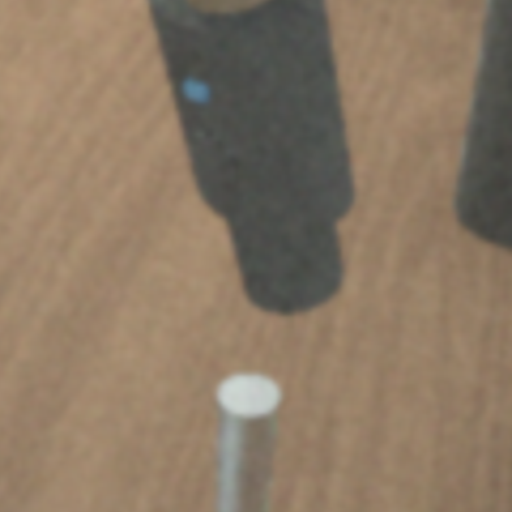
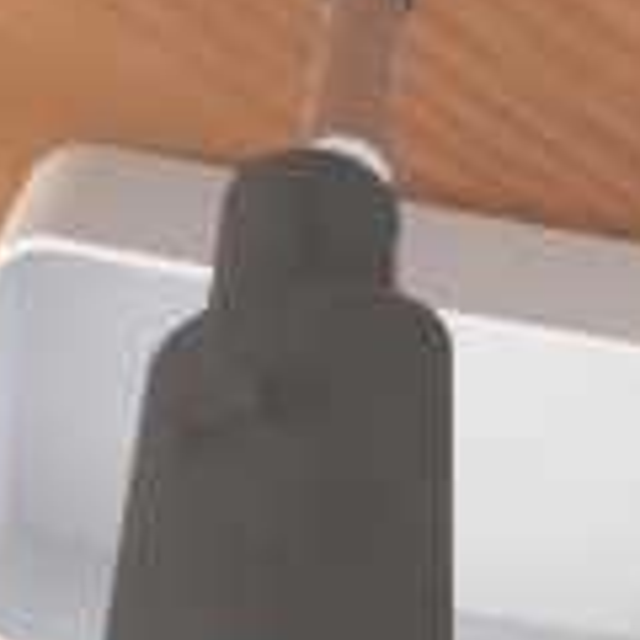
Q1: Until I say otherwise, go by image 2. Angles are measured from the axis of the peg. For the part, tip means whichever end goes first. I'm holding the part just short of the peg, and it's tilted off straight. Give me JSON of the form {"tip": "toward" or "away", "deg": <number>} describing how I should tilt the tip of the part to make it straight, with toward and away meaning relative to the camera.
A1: {"tip": "away", "deg": 15}
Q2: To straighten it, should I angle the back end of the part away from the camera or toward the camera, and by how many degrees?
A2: Toward the camera, 15 degrees
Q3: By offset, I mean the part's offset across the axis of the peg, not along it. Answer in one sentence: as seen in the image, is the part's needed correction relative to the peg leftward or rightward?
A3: Its needed correction is rightward.
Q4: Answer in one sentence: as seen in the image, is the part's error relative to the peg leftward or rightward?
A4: Its error is leftward.
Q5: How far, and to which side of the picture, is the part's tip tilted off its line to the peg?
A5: 3° to the left
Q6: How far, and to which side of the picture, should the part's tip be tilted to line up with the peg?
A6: 3° to the right
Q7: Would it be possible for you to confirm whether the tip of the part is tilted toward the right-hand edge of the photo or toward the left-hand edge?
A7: It is tilted toward the left-hand edge.
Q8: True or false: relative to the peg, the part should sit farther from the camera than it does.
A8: True
